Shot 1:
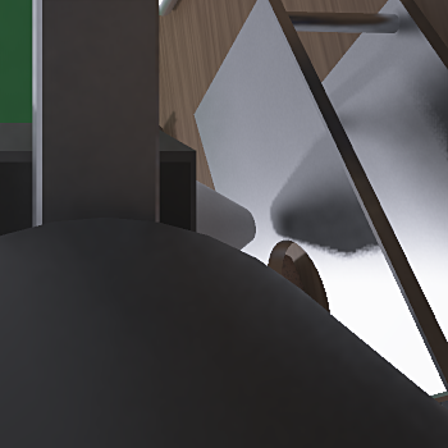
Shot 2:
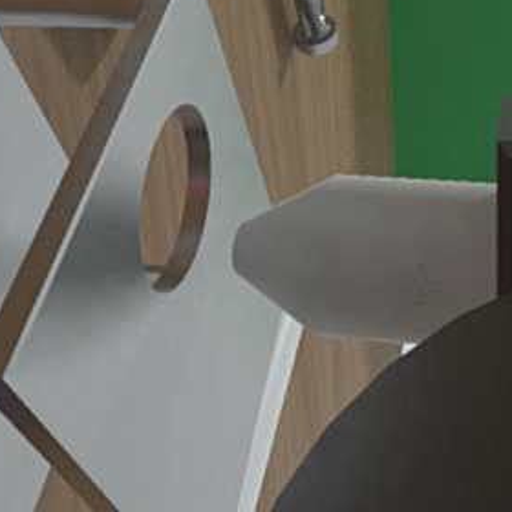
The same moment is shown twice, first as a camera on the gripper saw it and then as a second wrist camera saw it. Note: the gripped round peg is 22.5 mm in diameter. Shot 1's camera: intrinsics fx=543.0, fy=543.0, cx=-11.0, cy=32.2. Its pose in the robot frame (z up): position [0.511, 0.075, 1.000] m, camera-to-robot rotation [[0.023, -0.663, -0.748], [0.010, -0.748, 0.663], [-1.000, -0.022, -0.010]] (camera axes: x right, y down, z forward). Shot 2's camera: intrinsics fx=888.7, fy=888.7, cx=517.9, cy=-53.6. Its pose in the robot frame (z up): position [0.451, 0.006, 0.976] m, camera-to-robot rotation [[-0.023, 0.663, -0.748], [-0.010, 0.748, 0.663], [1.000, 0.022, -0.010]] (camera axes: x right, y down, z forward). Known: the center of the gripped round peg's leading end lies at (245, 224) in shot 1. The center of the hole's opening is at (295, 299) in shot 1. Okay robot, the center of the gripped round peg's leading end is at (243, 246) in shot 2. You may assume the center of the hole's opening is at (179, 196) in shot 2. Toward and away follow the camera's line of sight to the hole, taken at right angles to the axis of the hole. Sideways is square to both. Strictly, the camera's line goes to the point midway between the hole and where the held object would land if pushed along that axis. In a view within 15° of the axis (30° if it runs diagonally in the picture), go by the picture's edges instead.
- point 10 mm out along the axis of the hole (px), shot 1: (250, 298)
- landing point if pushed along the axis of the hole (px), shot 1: (264, 224)
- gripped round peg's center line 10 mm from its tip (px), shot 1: (207, 225)
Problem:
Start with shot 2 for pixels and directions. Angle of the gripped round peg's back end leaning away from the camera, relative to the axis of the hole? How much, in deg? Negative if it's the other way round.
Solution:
-7
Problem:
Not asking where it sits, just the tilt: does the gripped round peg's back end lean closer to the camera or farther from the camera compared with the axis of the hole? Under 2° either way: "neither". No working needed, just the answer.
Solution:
closer
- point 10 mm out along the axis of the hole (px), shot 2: (253, 198)
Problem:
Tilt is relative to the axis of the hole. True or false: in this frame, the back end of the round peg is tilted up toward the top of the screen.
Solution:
False
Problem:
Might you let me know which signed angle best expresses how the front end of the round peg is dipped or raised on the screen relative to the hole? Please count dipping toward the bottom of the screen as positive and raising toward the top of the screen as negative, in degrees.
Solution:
-2°
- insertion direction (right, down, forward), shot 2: [-1.00, -0.02, 0.01]
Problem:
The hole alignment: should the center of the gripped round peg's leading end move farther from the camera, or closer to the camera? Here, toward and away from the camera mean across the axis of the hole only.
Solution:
closer
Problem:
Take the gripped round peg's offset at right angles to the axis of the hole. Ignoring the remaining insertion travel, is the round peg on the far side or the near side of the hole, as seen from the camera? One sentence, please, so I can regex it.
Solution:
It is on the far side.
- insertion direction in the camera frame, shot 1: [1.00, 0.02, 0.01]
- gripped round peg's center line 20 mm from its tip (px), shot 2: (373, 256)
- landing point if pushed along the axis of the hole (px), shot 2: (214, 246)
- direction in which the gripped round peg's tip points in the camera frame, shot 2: [-0.99, -0.02, 0.14]
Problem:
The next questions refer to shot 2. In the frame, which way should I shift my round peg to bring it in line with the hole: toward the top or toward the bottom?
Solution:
top
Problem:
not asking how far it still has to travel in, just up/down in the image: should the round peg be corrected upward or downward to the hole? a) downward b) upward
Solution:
b
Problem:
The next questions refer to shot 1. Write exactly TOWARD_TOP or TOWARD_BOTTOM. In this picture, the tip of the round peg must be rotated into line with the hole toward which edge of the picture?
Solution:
TOWARD_BOTTOM
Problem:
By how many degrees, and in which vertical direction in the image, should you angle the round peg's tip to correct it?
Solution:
3° down
